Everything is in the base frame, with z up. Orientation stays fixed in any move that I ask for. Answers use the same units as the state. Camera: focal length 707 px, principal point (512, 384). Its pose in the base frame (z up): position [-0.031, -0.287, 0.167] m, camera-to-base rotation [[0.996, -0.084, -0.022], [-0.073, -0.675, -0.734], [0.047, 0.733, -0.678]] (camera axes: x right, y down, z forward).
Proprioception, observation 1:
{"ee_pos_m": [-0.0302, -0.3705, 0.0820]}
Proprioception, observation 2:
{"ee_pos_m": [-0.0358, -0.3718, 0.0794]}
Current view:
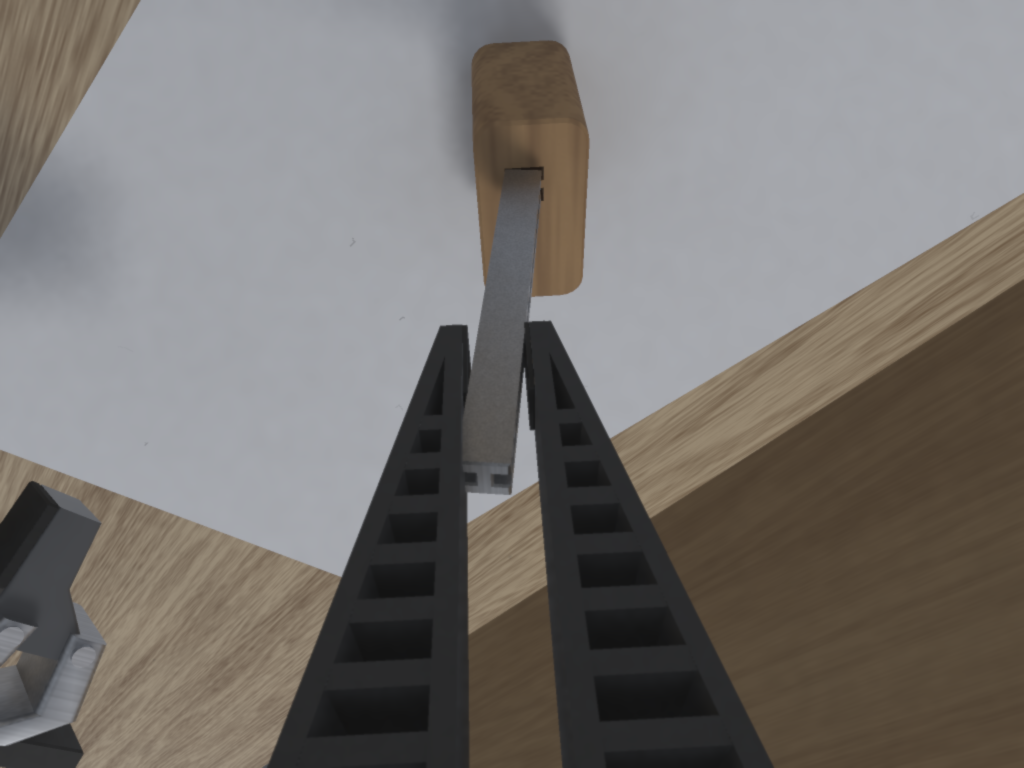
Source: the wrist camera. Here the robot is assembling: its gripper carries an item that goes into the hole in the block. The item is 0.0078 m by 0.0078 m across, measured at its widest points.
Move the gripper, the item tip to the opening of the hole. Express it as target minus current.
[0.0003, -0.0011, -0.0017]
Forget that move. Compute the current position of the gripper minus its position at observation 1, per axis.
[-0.0056, -0.0013, -0.0026]
